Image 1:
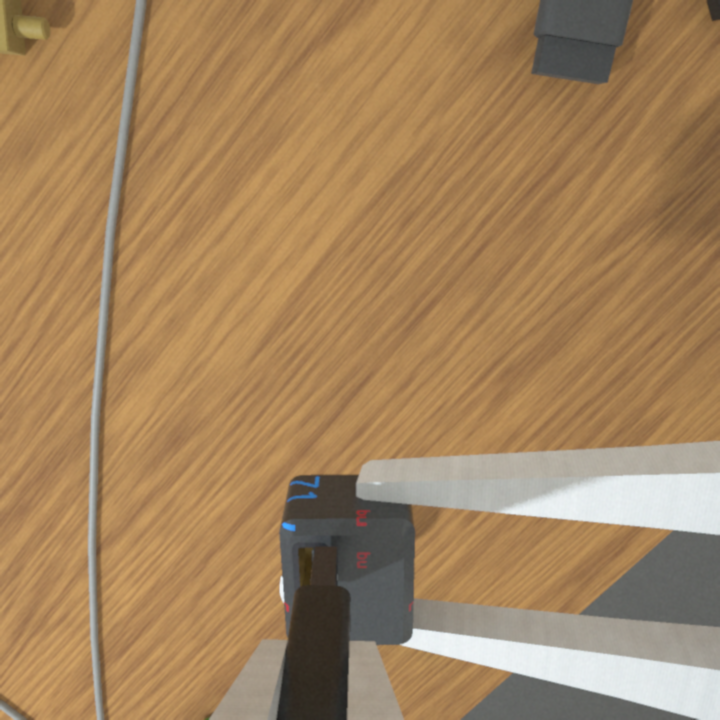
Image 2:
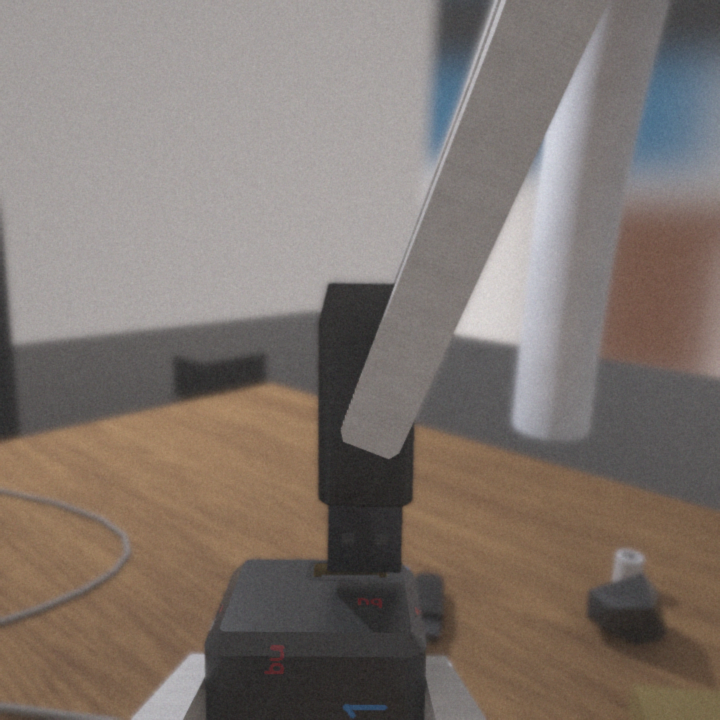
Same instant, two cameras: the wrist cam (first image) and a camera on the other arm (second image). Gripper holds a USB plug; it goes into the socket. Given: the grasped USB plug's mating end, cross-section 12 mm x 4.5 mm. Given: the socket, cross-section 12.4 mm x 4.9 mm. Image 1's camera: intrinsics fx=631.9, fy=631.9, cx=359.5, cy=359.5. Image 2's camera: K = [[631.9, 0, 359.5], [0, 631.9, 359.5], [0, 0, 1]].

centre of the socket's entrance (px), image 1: [311, 573]
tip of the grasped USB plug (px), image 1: [326, 571]
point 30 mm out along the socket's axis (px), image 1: [296, 705]
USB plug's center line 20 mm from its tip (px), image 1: [319, 654]
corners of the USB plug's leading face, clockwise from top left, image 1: [314, 545], [338, 545], [337, 596], [314, 596]
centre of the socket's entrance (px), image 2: [350, 570]
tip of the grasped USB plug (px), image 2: [364, 566]
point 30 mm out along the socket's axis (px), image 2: [352, 396]
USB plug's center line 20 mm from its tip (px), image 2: [366, 448]
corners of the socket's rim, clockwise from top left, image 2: [314, 563], [386, 563], [387, 577], [312, 577]
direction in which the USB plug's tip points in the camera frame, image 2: [-0.01, 0.99, 0.15]
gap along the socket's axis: 2.4 mm
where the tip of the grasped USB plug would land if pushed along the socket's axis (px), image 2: [364, 579]
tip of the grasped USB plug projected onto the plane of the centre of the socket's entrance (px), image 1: [326, 563]

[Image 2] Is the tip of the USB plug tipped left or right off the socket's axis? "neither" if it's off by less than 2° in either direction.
neither

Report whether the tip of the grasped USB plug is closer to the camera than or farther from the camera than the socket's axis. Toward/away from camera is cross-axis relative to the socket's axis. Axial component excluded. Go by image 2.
closer

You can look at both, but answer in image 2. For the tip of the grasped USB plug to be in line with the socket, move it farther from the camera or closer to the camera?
farther

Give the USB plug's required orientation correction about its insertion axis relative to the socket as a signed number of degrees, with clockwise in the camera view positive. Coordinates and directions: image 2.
-2°

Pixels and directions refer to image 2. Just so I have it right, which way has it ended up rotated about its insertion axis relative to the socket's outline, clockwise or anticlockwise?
Clockwise

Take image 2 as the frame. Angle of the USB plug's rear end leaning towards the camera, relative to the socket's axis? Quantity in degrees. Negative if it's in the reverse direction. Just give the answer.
0

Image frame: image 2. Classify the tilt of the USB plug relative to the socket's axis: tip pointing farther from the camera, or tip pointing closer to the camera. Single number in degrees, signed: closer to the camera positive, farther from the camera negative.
0

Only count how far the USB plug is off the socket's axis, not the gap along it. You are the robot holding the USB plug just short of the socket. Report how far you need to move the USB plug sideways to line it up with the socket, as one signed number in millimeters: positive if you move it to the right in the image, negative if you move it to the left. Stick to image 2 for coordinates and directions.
-2.3 mm

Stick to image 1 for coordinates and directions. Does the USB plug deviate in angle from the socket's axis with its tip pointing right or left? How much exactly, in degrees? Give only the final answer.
0°

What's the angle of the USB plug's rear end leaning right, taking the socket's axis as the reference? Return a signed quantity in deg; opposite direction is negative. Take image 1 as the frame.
0
